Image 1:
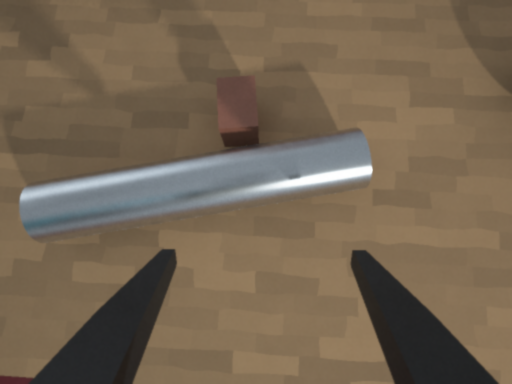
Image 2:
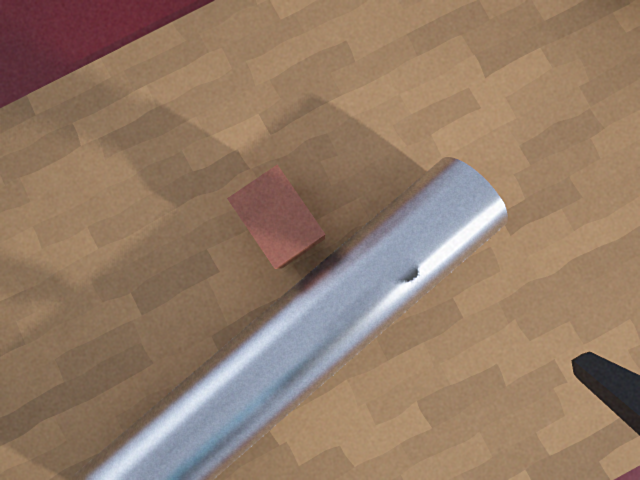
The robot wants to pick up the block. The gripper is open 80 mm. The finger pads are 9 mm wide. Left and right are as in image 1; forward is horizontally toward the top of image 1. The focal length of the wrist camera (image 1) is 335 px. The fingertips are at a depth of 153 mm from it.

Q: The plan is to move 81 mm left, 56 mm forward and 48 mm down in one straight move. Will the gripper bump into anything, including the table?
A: Yes
